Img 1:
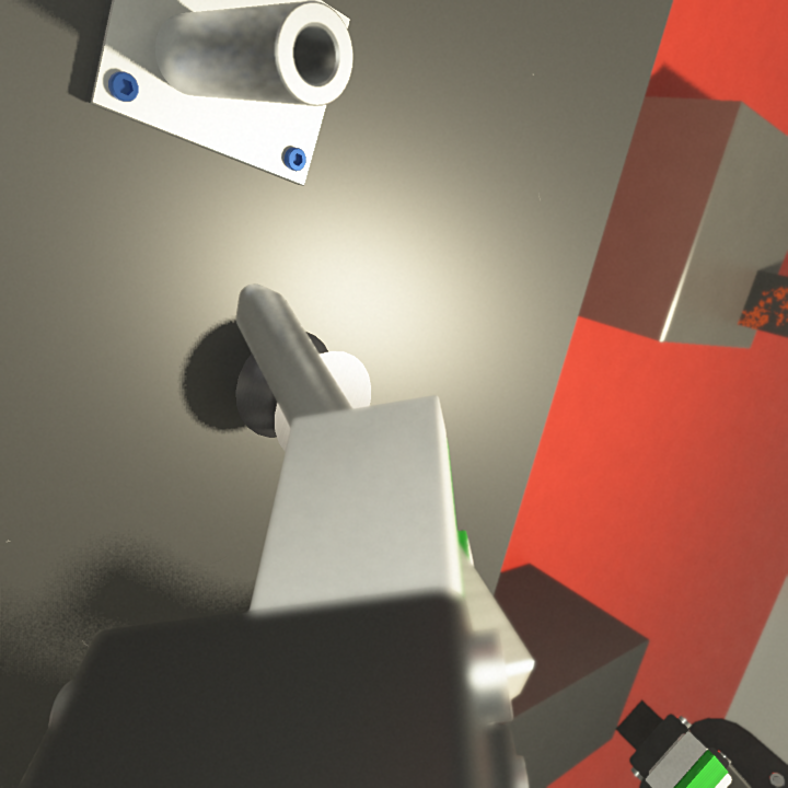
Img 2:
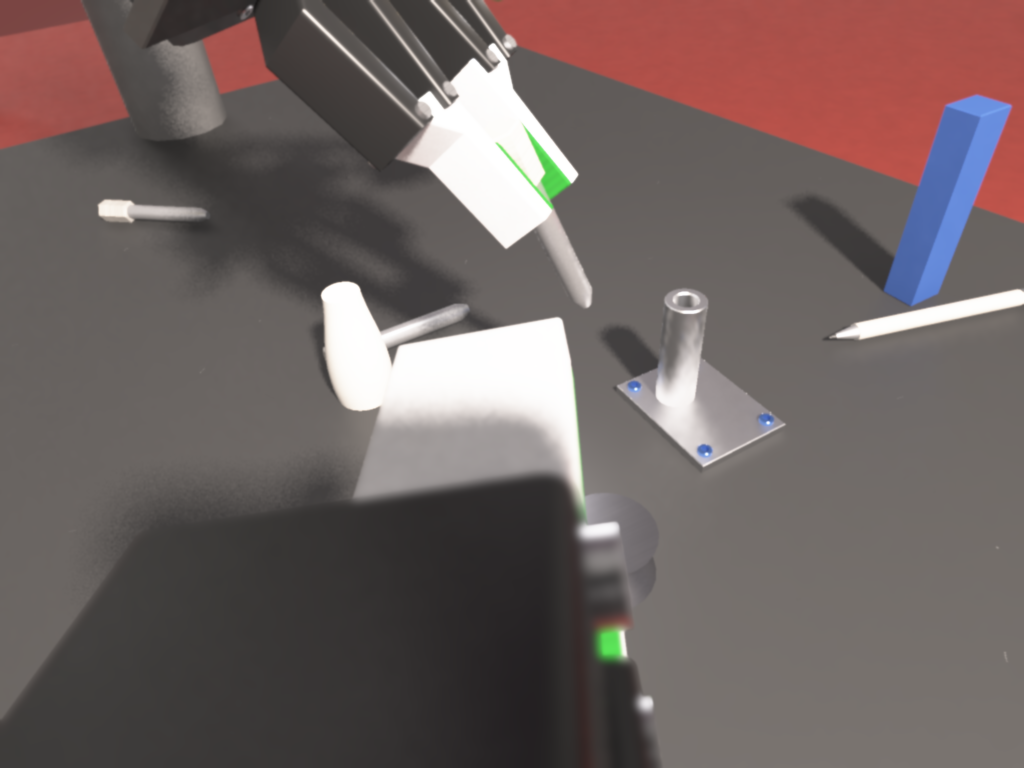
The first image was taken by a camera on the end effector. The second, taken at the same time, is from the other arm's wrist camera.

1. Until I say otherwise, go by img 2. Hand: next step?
Tilt the gripped object's back end 19° right and 10° away from the camera, pivoting on its tip. Move the gripped object 37 mm right and 21 mm away from the camera. Then push it straight in.
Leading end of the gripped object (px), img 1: x=252, y=295
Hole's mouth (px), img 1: x=316, y=55
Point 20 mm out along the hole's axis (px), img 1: x=391, y=55
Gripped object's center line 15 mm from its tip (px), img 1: x=282, y=348
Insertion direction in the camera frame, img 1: [-0.65, -0.35, 0.68]
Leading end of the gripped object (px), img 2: x=585, y=303
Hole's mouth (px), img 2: x=686, y=299
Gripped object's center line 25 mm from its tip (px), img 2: x=560, y=252
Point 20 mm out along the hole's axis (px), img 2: x=691, y=254
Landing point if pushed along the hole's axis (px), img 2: x=585, y=327
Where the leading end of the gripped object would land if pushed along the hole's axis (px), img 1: x=221, y=281
